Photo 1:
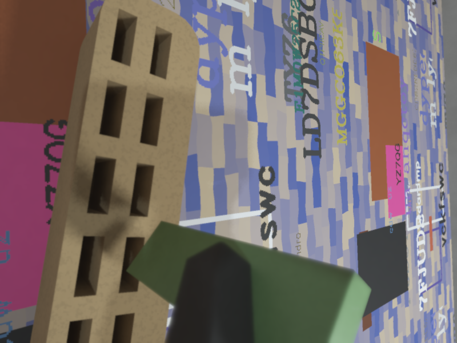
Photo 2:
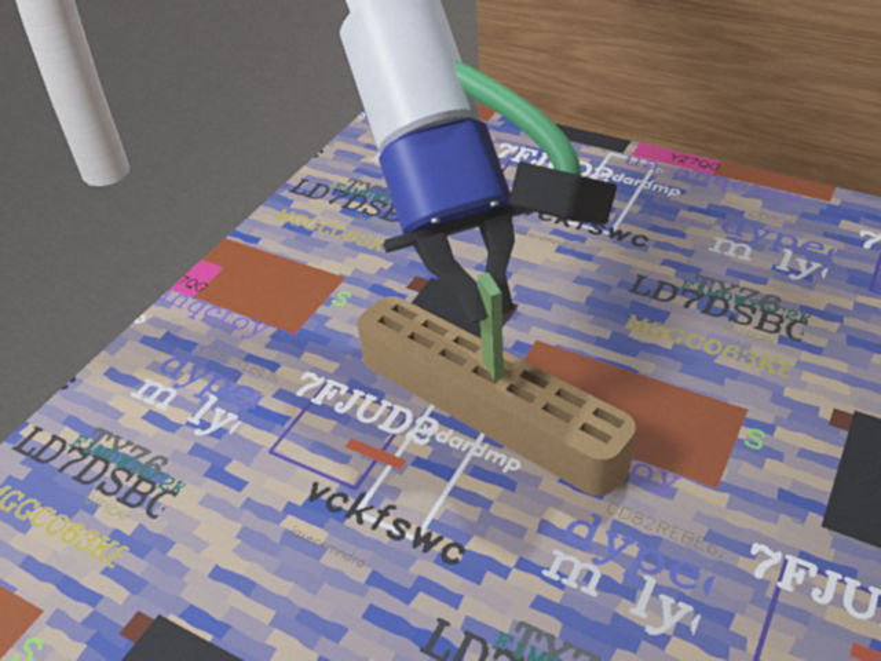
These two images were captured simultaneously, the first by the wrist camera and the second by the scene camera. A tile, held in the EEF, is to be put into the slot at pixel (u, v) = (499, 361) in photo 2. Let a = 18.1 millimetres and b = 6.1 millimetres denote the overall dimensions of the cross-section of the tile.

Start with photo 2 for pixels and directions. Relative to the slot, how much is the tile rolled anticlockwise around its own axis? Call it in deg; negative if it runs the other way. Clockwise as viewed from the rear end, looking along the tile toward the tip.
-31
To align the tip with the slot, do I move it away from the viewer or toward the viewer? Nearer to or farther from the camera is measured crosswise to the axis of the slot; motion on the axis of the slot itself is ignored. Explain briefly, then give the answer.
Photo 2: tip at (493, 369), slot at (499, 361)
Photo 1: tip at (151, 249), slot at (89, 265)
Let g be the gap along the axis, d the offset away from photo 2's camera, and s the offset to the right in photo 2
s ≈ -4.0 mm
In photo 2 it looks -4.6 mm out along the axis: 0.69 g + 0.73 d = -4.6
In photo 1 it looks 15.4 mm across the axis (right is positive): -0.99 d + 0.14 s = 15.4
Solving: g = 10.4 mm, d = -16.1 mm
Answer: away
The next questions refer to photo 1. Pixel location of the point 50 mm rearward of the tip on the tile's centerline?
(257, 299)
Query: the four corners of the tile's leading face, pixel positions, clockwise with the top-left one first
(161, 220), (174, 230), (141, 280), (125, 270)
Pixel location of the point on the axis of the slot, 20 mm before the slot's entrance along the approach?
(106, 283)
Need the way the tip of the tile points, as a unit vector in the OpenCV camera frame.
[-0.60, 0.03, 0.80]
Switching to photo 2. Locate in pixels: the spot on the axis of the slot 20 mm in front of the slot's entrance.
(498, 338)
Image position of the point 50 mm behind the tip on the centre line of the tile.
(490, 307)
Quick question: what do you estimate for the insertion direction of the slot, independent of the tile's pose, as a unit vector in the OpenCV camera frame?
[0.06, 0.71, 0.70]
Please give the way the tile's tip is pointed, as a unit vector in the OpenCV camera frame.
[0.06, 0.71, 0.70]
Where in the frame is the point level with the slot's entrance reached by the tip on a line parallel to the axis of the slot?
(493, 381)
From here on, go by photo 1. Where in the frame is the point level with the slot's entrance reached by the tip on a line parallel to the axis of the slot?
(139, 244)
